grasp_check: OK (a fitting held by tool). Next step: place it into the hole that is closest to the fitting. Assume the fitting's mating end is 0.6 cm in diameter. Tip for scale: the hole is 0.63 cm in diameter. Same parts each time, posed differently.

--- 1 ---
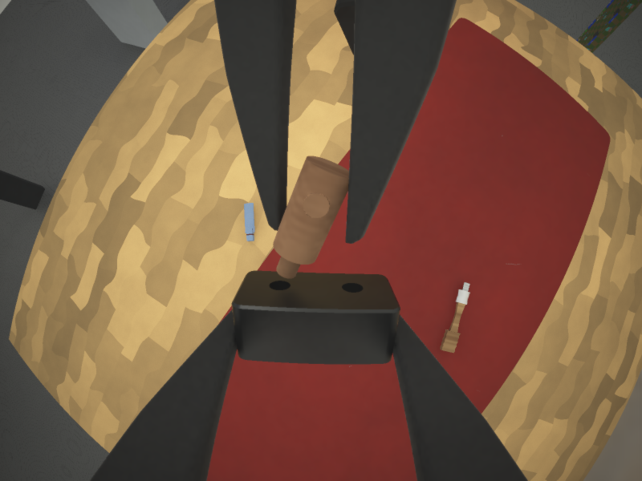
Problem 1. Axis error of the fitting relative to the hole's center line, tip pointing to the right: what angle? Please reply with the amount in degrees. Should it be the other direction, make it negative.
-19

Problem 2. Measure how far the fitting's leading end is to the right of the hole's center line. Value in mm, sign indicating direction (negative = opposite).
1.8

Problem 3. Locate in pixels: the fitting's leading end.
(285, 272)

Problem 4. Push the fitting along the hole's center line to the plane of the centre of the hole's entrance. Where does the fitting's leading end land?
(286, 284)

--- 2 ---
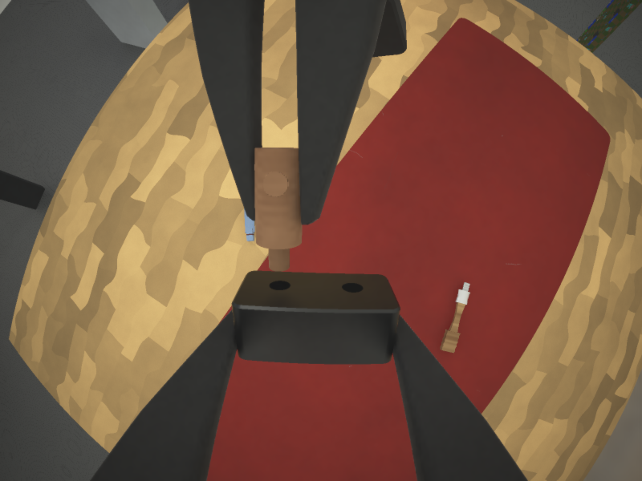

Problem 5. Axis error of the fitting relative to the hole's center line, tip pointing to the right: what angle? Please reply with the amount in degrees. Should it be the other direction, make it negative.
0

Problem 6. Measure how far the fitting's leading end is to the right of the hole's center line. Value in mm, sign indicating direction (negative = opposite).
0.0

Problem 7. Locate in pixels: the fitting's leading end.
(279, 267)

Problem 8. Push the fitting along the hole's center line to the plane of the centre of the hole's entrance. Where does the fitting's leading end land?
(279, 285)
